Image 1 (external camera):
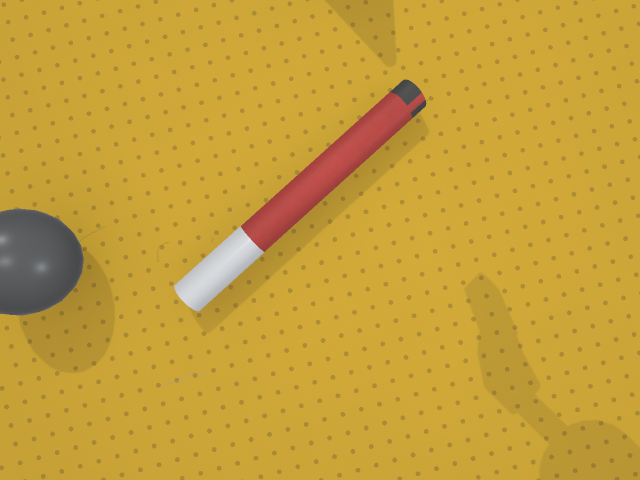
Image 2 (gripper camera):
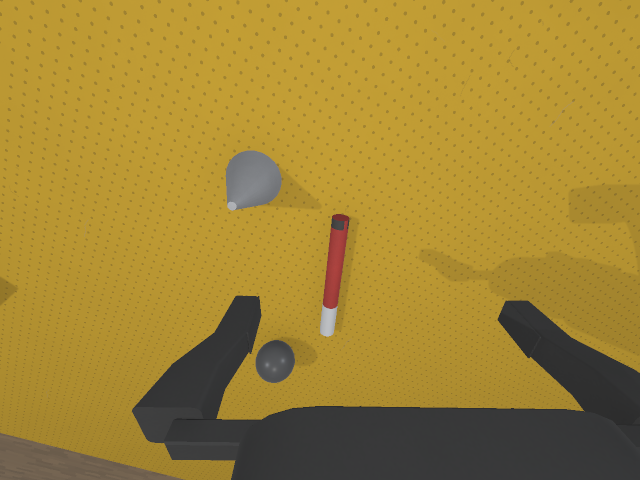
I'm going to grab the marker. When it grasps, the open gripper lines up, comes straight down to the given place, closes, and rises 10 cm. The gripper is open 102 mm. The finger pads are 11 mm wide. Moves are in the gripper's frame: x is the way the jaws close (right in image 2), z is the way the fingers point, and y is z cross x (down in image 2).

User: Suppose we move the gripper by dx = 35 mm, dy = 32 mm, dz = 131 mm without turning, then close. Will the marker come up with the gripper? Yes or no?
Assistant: No

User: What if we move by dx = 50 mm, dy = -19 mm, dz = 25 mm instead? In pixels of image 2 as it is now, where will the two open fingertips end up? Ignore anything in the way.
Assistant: (373, 241) and (587, 245)

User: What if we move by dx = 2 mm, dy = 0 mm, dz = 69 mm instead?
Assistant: (284, 233) and (441, 236)

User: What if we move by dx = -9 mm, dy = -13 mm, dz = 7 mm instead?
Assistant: (239, 270) and (480, 274)

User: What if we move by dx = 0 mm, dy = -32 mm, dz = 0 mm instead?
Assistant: (253, 237) and (530, 243)

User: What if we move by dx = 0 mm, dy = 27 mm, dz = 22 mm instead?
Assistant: (272, 317) and (460, 320)

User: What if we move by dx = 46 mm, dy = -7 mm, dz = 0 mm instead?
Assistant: (372, 295) and (617, 299)

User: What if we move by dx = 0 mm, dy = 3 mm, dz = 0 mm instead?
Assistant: (261, 310) and (499, 314)
